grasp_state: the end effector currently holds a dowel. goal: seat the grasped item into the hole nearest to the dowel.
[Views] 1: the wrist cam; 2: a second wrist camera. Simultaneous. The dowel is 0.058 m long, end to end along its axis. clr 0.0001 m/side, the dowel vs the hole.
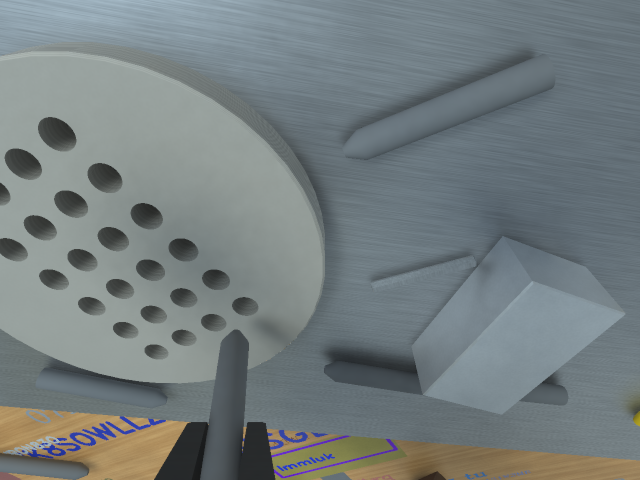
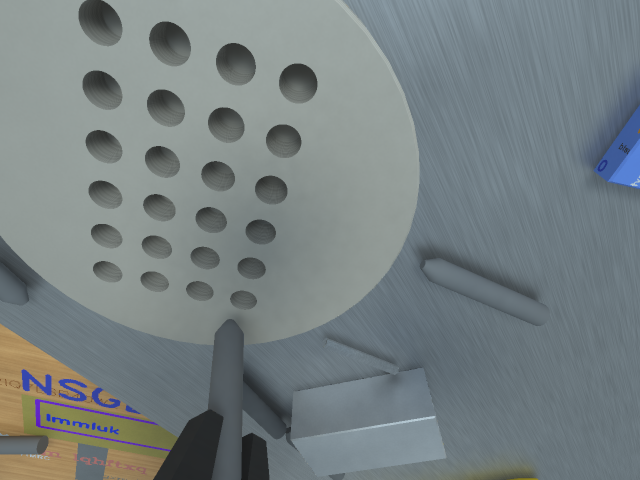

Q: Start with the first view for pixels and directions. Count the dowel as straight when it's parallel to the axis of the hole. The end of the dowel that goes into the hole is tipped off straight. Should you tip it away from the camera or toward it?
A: toward
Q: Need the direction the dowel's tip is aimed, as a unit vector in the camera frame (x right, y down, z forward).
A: [-0.11, -0.50, 0.86]
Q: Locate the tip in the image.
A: [236, 333]
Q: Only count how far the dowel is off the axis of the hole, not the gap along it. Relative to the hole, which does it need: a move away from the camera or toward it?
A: toward
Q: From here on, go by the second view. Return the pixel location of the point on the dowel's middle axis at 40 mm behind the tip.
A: [223, 440]
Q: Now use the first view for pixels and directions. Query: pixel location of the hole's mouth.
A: [245, 306]
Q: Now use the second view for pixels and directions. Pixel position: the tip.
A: [230, 322]
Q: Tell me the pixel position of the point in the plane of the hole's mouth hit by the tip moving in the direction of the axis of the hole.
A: [235, 300]
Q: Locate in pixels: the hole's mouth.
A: [243, 300]
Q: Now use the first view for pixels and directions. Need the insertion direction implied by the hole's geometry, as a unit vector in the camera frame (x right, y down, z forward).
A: [0.00, -0.58, 0.81]
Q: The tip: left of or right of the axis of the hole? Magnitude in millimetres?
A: Left, 1.1 mm
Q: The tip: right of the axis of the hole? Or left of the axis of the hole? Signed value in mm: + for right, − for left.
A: -1.1
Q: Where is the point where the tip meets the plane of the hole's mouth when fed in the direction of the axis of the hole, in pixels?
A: [241, 311]
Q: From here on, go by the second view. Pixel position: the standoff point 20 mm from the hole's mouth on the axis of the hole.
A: [233, 344]
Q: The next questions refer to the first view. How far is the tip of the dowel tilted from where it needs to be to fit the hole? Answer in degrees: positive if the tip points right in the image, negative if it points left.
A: -5°
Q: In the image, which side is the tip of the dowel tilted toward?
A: Left
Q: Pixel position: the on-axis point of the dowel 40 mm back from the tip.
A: [224, 442]
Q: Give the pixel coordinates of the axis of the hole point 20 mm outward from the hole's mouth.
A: [235, 351]
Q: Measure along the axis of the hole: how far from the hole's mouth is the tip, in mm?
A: 10.5 mm
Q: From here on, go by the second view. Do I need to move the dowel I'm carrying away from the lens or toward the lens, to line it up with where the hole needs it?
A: I need to move it toward the lens.
